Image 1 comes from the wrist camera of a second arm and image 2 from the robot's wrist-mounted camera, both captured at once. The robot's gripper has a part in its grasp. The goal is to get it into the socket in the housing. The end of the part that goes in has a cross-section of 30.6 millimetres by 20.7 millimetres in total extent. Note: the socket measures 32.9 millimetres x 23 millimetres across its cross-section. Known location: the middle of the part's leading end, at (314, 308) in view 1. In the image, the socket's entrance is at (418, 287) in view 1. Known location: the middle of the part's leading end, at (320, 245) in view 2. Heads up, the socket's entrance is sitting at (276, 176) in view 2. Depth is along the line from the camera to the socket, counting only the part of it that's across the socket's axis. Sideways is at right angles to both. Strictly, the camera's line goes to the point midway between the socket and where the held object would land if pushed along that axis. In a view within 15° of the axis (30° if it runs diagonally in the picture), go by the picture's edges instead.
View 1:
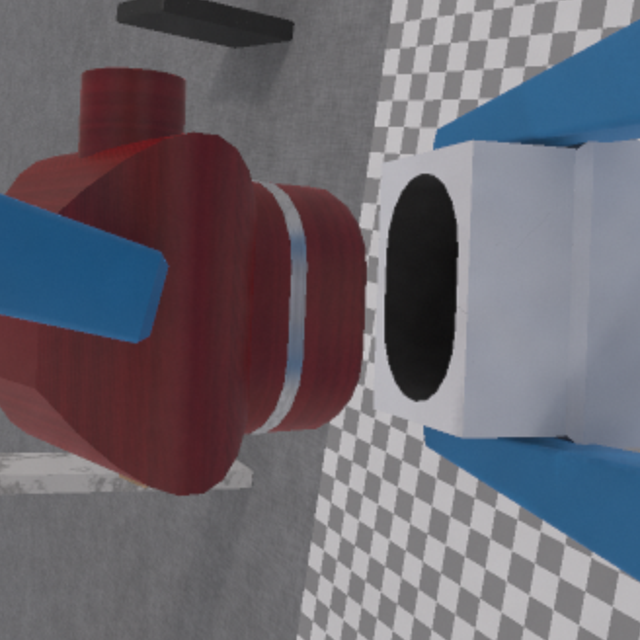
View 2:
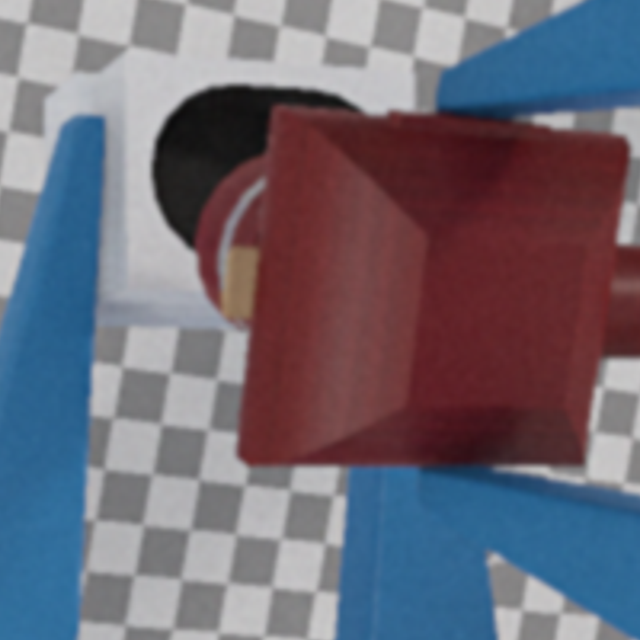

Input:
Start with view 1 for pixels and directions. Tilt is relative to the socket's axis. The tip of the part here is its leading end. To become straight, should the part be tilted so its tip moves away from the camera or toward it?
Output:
It should be tilted so its tip moves toward the camera.
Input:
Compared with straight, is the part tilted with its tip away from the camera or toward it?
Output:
It's tilted with its tip away from the camera.
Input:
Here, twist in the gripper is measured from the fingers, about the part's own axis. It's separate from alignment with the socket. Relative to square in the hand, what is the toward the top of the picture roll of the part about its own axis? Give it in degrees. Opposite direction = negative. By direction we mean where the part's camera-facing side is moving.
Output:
0
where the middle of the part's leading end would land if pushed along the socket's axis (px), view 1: (455, 311)
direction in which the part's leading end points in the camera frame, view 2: [-0.30, -0.20, 0.93]
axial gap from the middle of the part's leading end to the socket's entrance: 20.0 mm
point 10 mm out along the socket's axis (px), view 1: (353, 285)
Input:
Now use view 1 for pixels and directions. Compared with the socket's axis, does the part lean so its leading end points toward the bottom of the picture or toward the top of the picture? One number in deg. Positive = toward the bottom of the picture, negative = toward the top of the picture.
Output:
0
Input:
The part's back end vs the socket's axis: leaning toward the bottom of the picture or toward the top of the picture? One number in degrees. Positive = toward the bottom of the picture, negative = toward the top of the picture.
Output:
0
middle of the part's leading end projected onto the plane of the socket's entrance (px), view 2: (254, 266)
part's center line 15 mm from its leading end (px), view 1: (214, 306)
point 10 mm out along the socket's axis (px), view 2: (308, 161)
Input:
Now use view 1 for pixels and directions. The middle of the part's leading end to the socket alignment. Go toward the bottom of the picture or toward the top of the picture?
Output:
up
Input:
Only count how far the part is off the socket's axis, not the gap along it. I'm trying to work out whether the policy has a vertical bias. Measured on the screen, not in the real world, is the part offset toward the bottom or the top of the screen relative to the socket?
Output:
Bottom
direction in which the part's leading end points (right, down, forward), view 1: [0.82, 0.02, 0.57]
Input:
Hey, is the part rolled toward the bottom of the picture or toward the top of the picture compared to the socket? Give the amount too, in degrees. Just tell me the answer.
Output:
down, 1°
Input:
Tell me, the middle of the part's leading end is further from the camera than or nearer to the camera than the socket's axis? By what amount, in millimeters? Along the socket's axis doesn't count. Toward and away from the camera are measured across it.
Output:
nearer, 11.3 mm
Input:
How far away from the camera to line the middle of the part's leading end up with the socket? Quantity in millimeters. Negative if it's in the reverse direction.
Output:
11.3
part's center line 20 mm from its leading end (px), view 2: (399, 280)
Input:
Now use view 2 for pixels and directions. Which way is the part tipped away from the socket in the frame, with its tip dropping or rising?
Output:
rising
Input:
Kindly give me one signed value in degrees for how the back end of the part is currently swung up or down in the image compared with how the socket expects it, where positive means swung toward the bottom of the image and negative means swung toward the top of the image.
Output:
+16°
